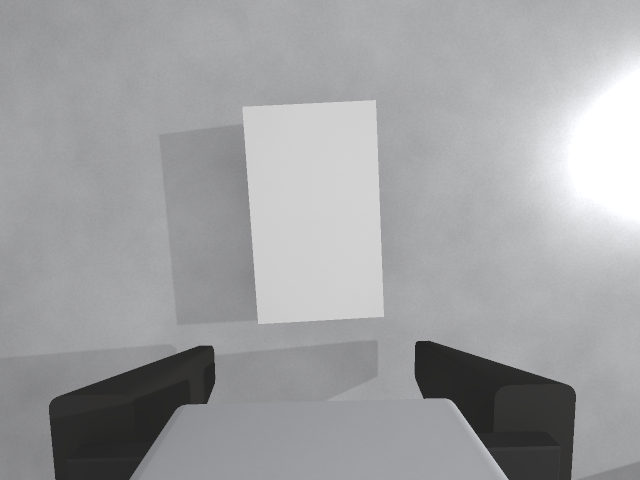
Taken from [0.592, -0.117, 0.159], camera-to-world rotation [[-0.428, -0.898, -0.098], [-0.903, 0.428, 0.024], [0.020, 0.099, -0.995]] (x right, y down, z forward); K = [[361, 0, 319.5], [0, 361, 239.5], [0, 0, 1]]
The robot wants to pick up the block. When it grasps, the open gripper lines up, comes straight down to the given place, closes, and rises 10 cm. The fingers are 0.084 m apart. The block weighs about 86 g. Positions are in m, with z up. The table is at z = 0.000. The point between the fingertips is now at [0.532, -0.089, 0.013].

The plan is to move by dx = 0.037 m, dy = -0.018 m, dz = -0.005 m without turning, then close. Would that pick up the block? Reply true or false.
true

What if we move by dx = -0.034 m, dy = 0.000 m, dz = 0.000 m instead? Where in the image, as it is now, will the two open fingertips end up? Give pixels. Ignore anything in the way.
[251, 432] and [445, 427]

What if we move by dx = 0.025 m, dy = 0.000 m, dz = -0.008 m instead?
[192, 305] and [386, 302]
